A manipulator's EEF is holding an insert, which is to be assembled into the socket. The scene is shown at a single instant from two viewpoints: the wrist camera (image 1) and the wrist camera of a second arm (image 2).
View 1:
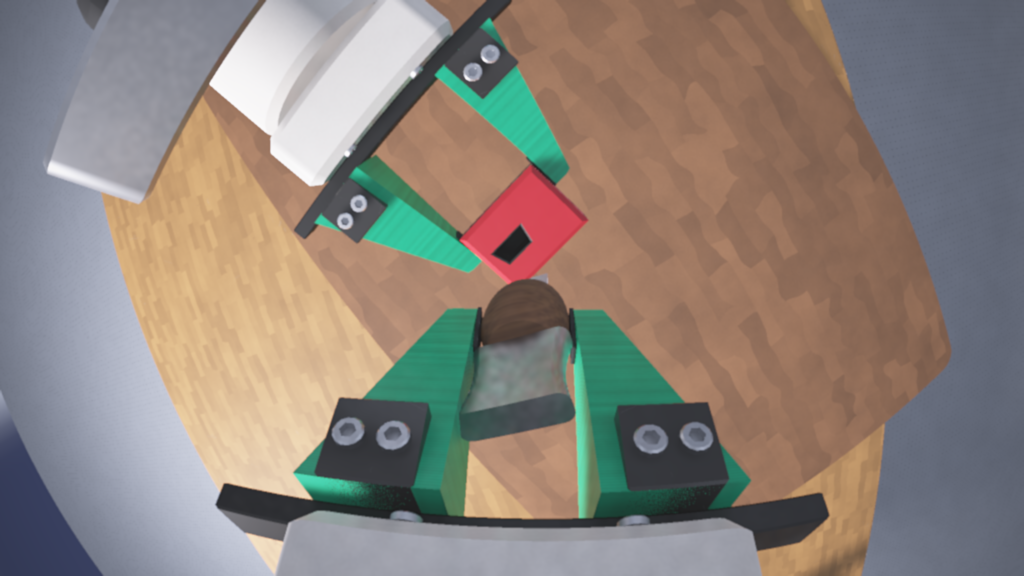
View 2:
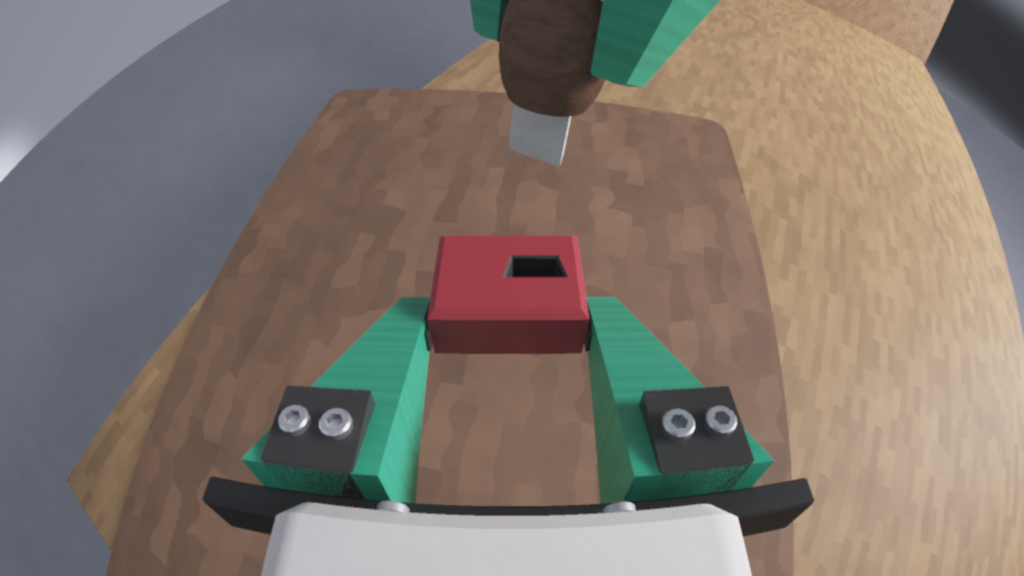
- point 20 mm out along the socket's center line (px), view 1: (511, 260)
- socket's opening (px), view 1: (513, 246)
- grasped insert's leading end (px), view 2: (538, 153)
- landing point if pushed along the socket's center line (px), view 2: (534, 243)
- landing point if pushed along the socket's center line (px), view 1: (529, 261)
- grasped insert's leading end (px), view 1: (530, 285)
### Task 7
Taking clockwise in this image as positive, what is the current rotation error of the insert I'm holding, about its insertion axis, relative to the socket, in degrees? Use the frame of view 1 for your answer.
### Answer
+27°
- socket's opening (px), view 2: (535, 266)
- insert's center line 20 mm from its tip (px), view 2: (552, 70)
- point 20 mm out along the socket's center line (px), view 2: (538, 202)
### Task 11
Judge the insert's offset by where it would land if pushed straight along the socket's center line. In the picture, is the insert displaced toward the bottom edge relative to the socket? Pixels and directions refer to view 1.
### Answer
Yes
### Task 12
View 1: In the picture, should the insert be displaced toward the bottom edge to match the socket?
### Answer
No
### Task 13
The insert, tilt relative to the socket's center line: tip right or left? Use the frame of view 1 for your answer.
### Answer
right
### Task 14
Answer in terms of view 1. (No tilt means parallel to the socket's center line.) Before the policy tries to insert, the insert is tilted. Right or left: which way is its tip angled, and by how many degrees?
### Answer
Right, 3 degrees
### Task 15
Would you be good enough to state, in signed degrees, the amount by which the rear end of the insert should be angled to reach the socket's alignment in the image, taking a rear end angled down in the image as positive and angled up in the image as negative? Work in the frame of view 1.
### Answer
-5°
